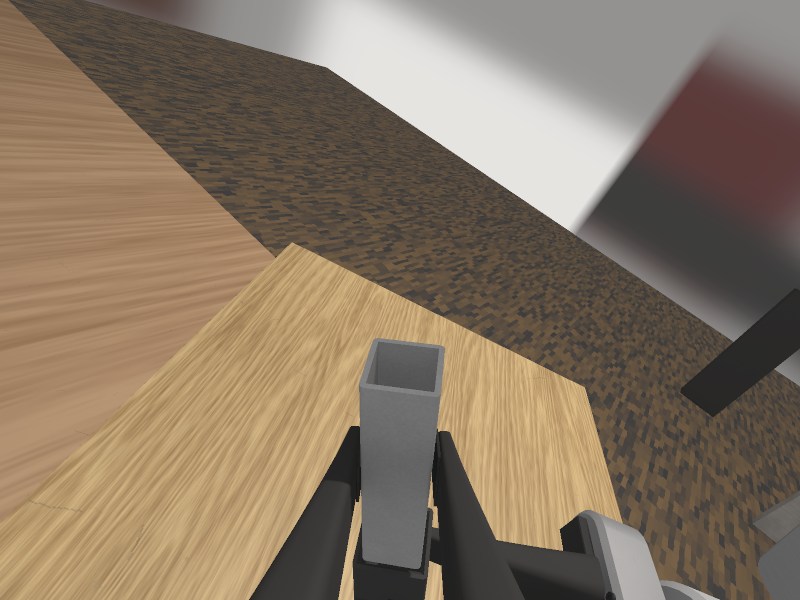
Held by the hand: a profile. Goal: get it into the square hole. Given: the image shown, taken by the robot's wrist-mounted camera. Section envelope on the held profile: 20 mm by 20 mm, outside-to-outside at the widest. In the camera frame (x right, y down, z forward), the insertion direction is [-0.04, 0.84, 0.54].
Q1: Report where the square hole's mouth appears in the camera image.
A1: (395, 535)
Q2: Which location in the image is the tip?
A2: (395, 535)
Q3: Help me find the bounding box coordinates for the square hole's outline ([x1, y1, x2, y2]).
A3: [361, 505, 425, 570]
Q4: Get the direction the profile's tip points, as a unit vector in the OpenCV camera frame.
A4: [-0.04, 0.84, 0.54]
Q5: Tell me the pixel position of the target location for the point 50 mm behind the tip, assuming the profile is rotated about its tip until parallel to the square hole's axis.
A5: (400, 441)
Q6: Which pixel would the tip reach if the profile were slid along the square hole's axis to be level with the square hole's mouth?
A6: (395, 541)
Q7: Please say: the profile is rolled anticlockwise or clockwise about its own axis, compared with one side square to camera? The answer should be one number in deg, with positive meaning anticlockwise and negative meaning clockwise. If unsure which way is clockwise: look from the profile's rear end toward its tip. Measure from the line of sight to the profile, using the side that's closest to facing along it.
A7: -6
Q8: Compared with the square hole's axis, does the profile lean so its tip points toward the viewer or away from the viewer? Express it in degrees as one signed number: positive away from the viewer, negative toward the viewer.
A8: 0
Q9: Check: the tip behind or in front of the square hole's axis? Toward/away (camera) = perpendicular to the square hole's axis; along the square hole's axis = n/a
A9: in front
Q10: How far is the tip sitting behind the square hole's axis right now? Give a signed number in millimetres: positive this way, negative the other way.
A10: -2
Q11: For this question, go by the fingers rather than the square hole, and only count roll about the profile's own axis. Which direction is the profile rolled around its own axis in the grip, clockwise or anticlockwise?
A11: clockwise
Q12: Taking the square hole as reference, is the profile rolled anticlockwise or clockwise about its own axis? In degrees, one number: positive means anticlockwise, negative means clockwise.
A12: 0
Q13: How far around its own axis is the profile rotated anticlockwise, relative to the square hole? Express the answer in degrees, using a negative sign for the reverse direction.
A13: 0
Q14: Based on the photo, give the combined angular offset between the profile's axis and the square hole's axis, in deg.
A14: 0°
